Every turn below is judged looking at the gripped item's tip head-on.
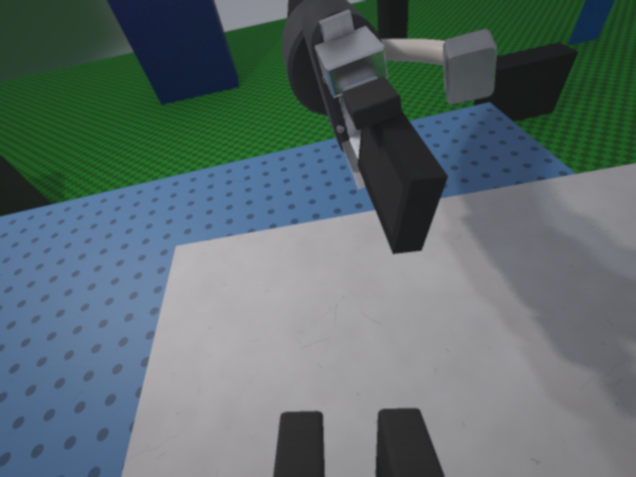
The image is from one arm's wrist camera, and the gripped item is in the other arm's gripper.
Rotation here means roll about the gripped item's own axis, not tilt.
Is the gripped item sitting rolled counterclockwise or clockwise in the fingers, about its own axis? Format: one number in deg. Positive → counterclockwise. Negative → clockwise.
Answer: -17

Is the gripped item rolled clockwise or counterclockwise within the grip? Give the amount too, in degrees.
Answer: clockwise, 17 degrees
